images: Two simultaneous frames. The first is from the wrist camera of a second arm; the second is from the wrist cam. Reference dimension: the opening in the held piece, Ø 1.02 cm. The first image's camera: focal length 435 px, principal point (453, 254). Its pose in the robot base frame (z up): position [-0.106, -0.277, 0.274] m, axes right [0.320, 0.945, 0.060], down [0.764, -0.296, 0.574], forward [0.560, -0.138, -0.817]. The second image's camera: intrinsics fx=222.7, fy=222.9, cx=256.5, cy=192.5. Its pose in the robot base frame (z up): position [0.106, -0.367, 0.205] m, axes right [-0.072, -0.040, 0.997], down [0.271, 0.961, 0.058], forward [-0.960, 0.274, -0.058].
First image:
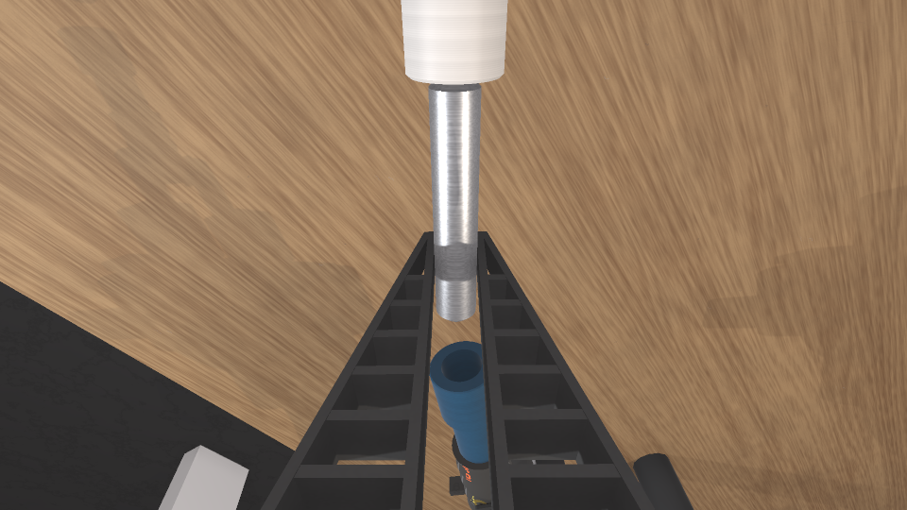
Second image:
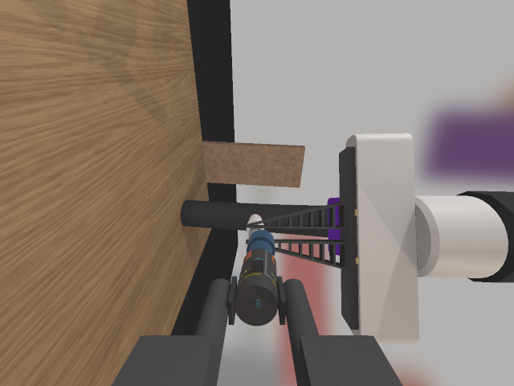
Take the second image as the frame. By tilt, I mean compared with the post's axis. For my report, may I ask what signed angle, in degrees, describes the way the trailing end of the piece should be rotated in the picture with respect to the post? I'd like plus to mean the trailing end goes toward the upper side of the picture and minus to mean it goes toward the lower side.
+9.2°
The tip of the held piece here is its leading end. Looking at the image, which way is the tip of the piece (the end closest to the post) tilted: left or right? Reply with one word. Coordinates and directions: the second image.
right
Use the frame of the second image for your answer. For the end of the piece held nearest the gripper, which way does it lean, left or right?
left
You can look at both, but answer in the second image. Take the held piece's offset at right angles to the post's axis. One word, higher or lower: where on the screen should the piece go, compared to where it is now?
higher
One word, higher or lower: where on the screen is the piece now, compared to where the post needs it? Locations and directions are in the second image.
lower
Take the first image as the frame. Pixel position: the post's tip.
(456, 313)
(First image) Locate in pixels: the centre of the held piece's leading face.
(461, 365)
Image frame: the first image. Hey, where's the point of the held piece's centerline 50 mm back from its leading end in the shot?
(486, 471)
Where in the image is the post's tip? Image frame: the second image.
(255, 236)
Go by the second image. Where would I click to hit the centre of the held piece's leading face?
(261, 241)
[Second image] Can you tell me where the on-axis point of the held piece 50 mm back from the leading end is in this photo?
(258, 281)
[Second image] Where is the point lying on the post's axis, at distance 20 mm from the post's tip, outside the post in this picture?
(254, 241)
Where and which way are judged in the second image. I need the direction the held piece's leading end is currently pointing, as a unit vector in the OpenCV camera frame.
[0.05, -0.11, 0.99]
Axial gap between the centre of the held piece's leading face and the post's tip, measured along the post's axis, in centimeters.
1.3 cm
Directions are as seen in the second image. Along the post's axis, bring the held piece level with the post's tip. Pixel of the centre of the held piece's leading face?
(261, 238)
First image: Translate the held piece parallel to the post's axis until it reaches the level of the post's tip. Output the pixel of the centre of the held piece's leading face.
(461, 325)
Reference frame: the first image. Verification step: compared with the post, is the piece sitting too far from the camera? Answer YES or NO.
NO
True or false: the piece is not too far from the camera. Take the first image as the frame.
True
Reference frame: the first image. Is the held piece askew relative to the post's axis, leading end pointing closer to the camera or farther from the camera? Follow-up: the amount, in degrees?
Closer, 3.3°
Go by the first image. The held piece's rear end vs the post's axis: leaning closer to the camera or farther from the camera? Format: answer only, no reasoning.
Farther
